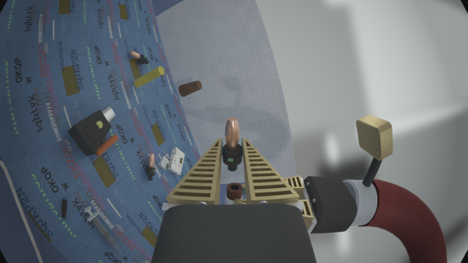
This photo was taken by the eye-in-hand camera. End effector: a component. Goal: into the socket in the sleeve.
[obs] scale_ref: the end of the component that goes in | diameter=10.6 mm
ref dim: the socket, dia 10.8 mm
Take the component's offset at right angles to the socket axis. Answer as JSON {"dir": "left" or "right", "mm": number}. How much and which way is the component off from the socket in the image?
{"dir": "left", "mm": 5}
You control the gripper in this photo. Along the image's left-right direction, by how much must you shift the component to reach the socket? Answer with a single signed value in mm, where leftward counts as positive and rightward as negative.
-5 mm
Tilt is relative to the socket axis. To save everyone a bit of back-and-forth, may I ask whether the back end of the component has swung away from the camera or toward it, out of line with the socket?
Toward
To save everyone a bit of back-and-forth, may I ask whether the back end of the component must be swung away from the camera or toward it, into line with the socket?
Away
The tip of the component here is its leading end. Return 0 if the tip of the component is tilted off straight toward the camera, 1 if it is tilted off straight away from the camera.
1
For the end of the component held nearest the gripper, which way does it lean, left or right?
left
